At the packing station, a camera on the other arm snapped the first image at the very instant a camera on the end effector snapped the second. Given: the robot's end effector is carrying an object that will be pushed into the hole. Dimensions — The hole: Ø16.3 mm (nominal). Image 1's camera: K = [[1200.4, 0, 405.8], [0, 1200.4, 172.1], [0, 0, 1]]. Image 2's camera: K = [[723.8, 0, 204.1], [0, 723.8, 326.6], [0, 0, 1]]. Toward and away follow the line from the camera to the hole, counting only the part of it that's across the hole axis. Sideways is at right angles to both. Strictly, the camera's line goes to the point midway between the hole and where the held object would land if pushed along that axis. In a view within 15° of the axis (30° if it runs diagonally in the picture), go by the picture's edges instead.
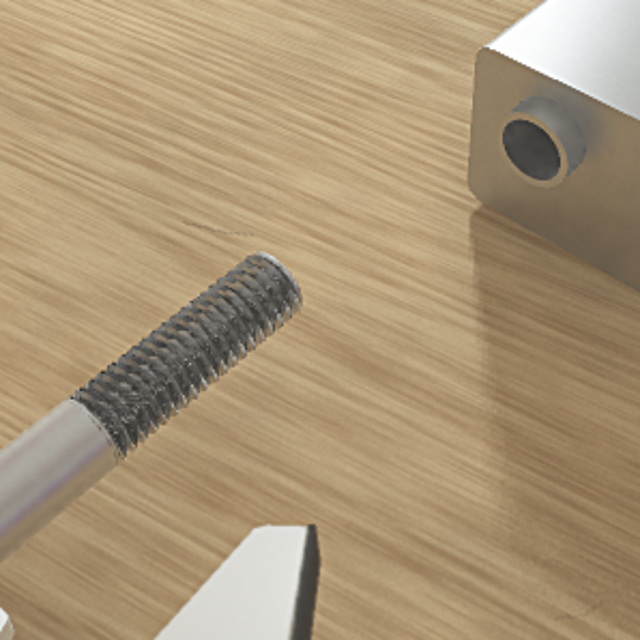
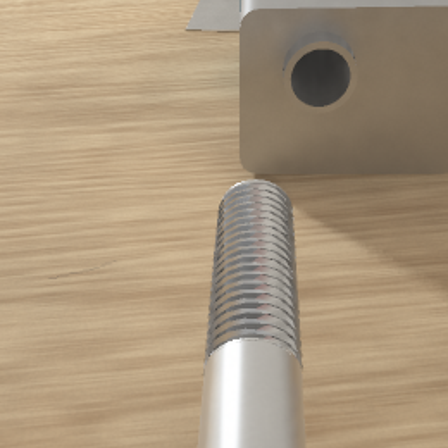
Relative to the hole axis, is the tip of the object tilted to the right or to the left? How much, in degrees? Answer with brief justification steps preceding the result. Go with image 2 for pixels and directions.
Tip at (255, 211)
50 mm back along its center line: (252, 379)
If it were straight, that would be at (252, 379)
The difference has a component of 0.0 px to the right
At about 6.34 px/mm, that's 0.0 / 6.34 = 0.0 mm
Its back end leans asin(0.0 / 50) = 0° that way
Final answer: 0 deg
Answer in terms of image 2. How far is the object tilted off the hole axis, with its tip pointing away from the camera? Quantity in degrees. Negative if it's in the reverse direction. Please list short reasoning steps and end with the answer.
Tip at (255, 211)
50 mm back along its center line: (252, 379)
If it were straight, that would be at (252, 379)
The difference has a component of 0.0 px nearer to the camera
At about 4.53 px/mm, that's 0.0 / 4.53 = 0.0 mm
Its back end leans asin(0.0 / 50) = 0° that way
Final answer: 0
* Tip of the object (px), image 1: (277, 281)
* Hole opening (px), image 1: (531, 150)
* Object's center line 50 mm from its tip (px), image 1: (85, 436)
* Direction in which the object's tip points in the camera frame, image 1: [0.64, -0.52, 0.57]
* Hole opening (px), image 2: (320, 78)
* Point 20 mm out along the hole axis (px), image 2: (325, 109)
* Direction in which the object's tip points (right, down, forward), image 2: [0.06, -0.65, 0.76]
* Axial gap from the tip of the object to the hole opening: 65.6 mm
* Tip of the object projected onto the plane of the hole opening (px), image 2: (257, 85)
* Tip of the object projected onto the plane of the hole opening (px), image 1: (470, 124)
